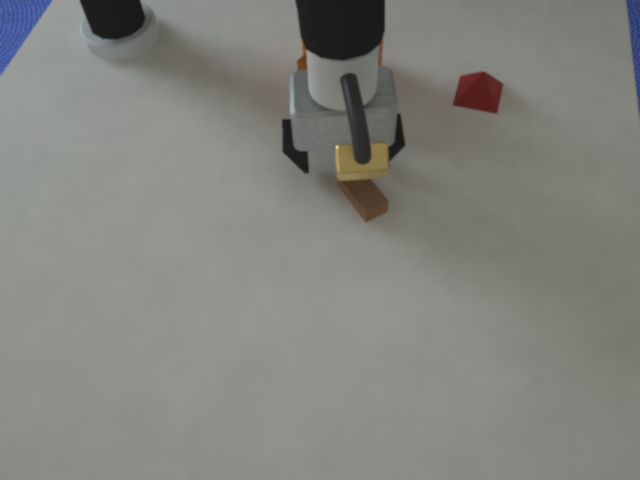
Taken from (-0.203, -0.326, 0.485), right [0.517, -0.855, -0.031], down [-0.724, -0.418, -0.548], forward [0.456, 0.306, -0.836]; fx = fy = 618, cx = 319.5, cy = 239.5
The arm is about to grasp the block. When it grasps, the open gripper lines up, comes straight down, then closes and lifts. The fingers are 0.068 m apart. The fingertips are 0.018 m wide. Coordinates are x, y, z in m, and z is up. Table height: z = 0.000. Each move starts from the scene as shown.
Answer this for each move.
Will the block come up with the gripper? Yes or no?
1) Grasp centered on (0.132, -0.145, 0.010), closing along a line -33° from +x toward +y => Yes
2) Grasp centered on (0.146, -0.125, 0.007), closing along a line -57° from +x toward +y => No
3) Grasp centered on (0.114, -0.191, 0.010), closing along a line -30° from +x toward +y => Yes
